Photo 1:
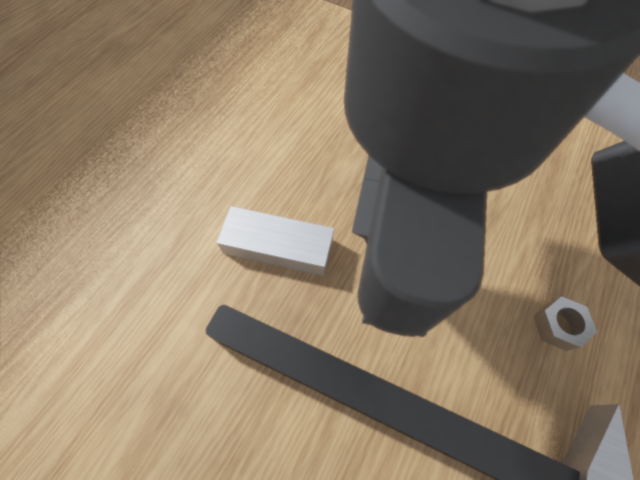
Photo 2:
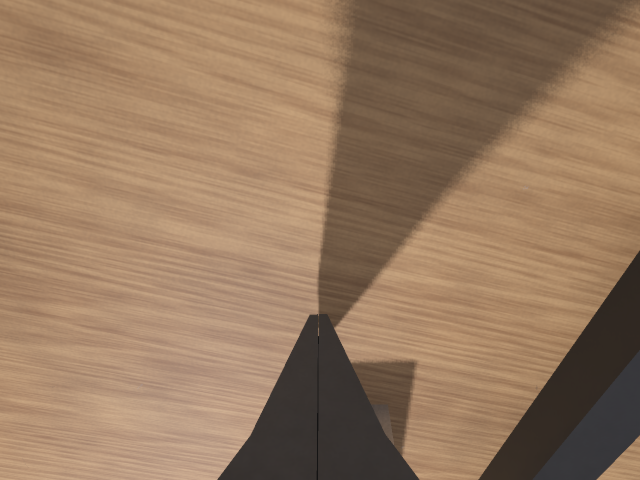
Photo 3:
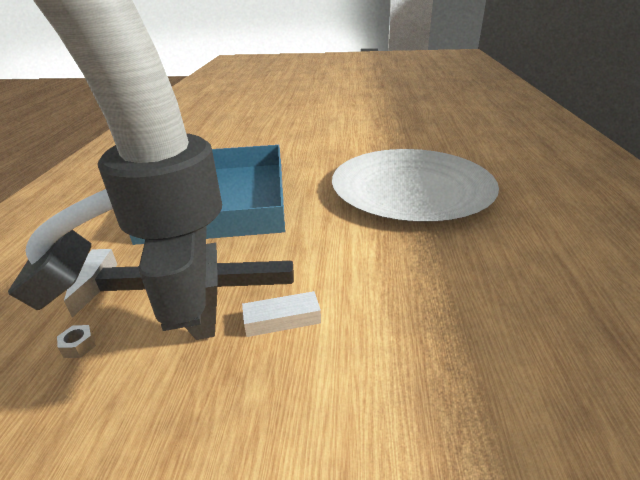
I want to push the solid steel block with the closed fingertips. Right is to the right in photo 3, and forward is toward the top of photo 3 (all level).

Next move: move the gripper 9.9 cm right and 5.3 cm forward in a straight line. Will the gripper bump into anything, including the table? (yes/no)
yes
